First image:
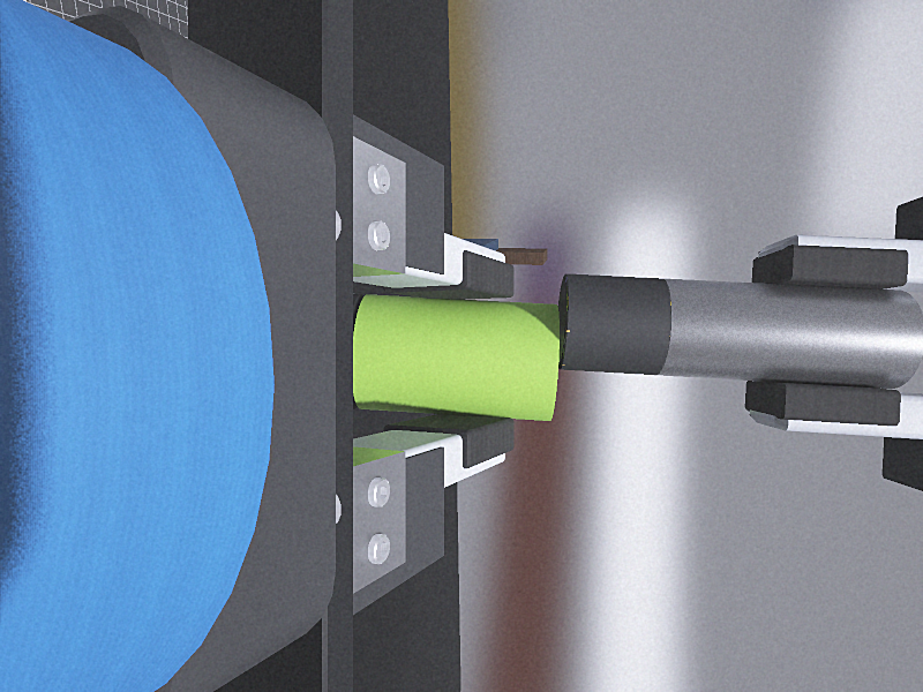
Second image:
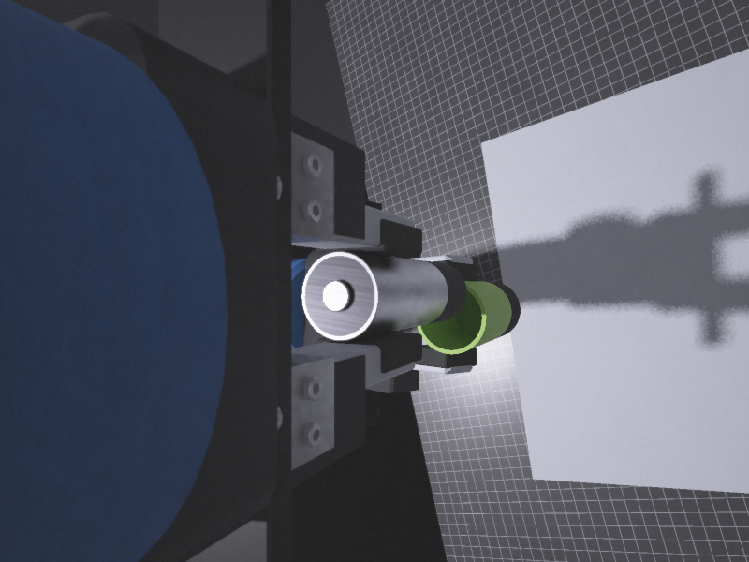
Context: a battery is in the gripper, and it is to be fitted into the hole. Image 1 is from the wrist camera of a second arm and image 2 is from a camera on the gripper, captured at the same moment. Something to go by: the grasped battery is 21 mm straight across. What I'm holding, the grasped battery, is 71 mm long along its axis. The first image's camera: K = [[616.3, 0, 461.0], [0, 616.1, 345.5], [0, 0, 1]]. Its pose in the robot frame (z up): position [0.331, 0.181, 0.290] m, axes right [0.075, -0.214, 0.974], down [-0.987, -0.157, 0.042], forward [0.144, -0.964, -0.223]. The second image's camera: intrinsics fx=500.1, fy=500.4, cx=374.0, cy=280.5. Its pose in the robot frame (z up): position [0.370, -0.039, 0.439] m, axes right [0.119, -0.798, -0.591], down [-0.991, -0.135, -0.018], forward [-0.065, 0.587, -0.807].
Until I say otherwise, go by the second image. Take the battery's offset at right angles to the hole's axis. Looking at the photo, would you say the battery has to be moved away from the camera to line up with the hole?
No
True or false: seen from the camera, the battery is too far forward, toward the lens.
False
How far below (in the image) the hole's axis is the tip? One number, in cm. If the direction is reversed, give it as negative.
-0.95
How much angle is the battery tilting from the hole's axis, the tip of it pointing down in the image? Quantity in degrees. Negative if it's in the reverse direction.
0.0
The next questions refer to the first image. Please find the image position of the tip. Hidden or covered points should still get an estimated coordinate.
(560, 321)
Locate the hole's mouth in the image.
(552, 362)
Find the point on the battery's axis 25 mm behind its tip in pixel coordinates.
(677, 327)
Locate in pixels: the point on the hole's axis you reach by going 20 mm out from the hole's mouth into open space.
(643, 367)
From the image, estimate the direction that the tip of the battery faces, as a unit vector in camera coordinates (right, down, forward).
[-1.00, -0.06, 0.06]
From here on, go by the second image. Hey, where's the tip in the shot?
(438, 292)
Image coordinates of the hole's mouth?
(449, 317)
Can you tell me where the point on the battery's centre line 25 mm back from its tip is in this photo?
(411, 293)
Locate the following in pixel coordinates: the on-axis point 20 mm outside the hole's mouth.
(430, 321)
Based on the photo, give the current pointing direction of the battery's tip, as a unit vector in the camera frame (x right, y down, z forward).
[0.45, 0.01, 0.89]
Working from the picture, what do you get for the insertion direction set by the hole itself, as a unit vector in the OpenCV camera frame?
[0.45, 0.01, 0.89]
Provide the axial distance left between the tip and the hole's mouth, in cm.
0.09
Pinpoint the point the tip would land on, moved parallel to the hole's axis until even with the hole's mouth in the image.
(439, 291)
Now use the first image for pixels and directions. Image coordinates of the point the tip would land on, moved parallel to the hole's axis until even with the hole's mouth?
(556, 321)
